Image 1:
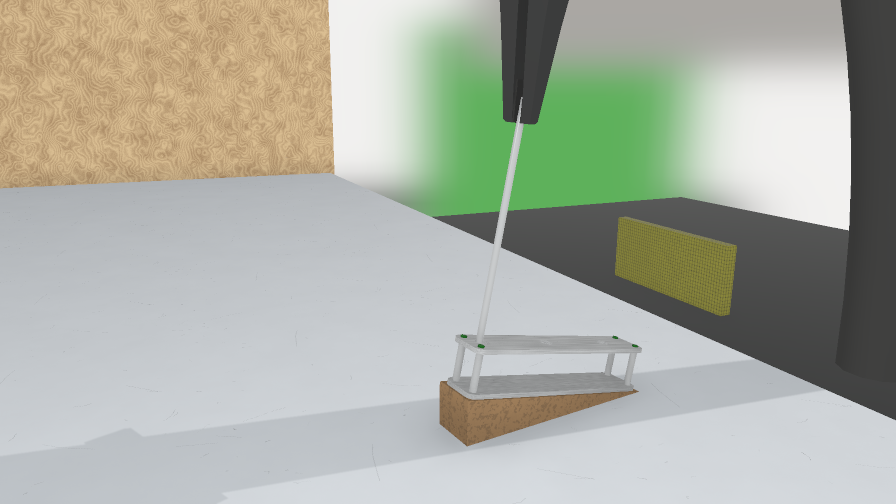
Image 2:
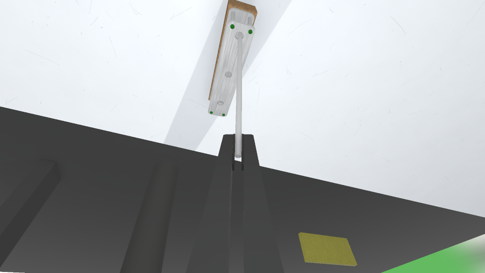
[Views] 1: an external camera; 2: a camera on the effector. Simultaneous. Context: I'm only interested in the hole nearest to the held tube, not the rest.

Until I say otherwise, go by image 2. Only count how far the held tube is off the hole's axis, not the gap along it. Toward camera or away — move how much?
2.5 mm away from the camera.

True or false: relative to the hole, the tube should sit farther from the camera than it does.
True
